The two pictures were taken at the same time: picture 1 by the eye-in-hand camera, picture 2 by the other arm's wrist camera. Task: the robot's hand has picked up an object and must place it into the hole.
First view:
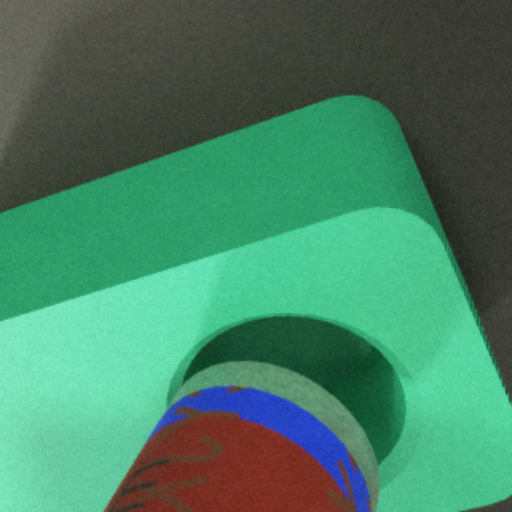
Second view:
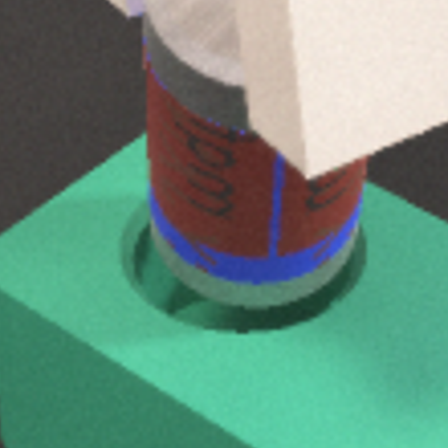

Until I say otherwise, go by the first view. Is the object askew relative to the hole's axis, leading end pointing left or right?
Right

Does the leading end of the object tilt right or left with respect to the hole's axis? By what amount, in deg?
16° right

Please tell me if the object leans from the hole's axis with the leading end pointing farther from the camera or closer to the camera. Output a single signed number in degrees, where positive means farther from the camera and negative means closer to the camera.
9
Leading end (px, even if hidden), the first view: [271, 451]
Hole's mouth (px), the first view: [291, 416]
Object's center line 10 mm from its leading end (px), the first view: [252, 494]
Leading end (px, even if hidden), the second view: [253, 221]
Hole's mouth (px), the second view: [243, 246]
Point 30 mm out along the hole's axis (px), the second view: [243, 83]
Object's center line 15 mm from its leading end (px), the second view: [256, 166]
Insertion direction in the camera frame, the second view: [-0.01, 0.80, 0.60]
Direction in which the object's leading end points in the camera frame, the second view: [-0.03, 0.57, 0.82]
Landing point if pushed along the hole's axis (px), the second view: [253, 260]
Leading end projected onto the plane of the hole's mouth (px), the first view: [268, 414]
